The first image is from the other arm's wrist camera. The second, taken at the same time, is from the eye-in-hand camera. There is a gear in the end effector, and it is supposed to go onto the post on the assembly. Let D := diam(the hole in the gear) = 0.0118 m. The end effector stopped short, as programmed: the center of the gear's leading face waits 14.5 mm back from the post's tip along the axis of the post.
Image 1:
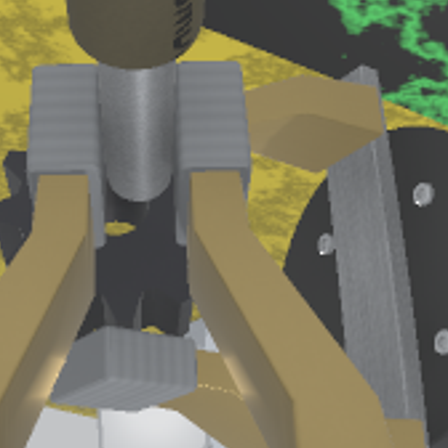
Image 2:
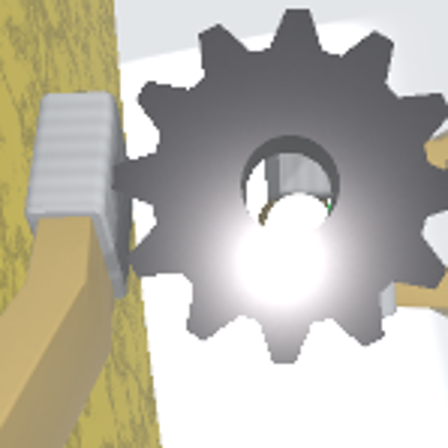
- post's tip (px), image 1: (139, 172)
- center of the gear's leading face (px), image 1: (114, 203)
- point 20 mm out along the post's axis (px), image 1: (140, 222)
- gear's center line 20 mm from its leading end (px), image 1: (116, 247)
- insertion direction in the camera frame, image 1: [-0.01, -0.47, -0.88]
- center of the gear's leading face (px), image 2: (289, 195)
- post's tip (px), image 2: (299, 227)
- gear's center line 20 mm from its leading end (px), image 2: (290, 185)
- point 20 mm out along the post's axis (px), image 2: (300, 225)
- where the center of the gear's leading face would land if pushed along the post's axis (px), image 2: (289, 199)
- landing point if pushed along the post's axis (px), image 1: (111, 164)
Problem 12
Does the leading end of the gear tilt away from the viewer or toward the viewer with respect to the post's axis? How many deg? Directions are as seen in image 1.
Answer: away, 1°
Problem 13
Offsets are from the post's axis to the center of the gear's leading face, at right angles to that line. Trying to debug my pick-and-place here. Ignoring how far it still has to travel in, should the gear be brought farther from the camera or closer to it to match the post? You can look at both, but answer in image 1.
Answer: Closer
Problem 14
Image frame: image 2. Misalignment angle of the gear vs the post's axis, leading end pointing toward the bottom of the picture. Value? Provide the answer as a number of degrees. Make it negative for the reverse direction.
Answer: 1
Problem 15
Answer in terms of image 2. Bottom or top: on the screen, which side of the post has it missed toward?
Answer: top
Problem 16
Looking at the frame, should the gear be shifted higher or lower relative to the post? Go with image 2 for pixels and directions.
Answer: Lower
